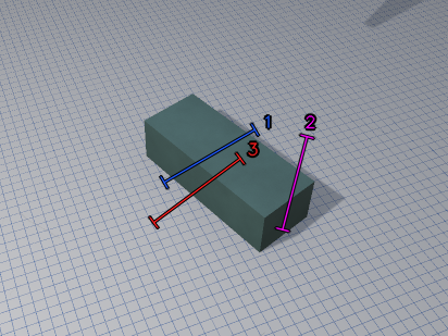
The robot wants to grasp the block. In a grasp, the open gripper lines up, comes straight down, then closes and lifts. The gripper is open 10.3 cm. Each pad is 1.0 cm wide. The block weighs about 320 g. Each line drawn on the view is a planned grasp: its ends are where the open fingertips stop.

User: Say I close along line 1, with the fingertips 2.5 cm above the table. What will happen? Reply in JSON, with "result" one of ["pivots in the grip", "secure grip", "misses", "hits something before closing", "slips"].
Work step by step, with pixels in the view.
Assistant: Open fingertips: (164, 182) and (254, 129)
Way in: clear.
The fingers overlap it by 1.8 cm from their tips.
Width at the pads: 5.6 cm
Once gripped, the pads press on it head-on.
Weight: about 320 g
Center of mass: (223, 167), 1.6 cm horizontally from the middle of where it's gripped
The pads can hold that.
Answer: {"result": "secure grip"}
